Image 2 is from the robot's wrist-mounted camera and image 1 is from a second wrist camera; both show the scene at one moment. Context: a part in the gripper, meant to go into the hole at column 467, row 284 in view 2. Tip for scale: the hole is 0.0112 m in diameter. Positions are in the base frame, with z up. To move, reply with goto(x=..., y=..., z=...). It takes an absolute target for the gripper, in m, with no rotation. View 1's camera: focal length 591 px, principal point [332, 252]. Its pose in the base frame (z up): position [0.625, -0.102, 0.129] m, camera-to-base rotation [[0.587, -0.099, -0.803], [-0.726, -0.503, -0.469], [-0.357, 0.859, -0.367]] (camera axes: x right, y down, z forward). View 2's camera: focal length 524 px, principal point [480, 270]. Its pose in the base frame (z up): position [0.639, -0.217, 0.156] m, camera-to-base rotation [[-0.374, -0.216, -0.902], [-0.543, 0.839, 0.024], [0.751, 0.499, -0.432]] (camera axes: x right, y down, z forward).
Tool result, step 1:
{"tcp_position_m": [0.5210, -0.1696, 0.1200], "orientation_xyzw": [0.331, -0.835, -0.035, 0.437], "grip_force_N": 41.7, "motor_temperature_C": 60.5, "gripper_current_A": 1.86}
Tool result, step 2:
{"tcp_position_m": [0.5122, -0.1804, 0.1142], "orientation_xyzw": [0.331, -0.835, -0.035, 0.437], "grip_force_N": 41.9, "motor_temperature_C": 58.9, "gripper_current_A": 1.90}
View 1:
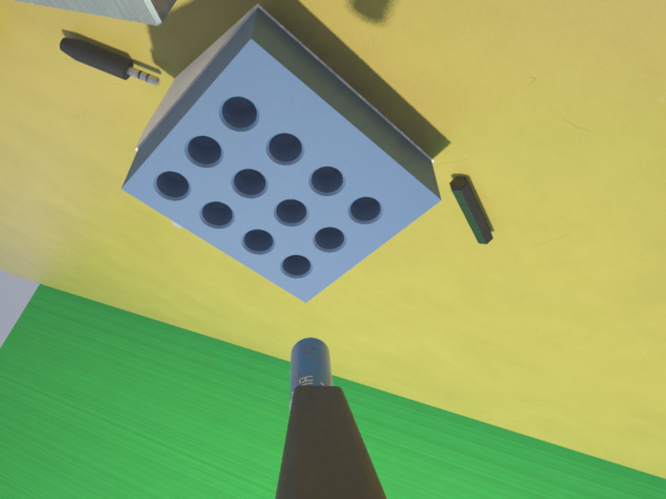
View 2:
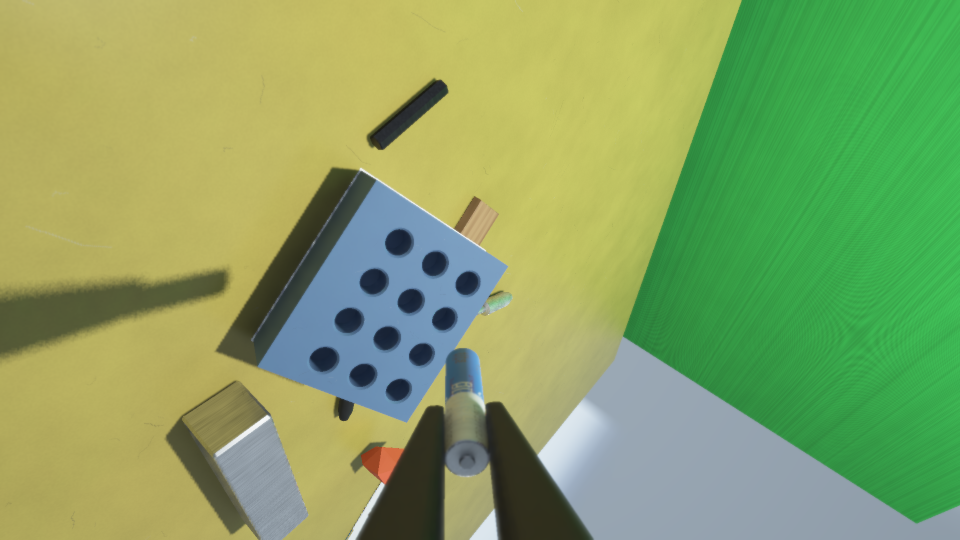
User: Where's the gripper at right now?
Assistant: [0.5122, -0.1804, 0.1142]
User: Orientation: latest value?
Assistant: [0.331, -0.835, -0.035, 0.437]
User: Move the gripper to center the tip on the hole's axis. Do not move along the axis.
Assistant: goto(x=0.4885, y=-0.1971, z=0.1293)
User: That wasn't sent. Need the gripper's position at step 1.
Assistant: [0.5210, -0.1696, 0.1200]
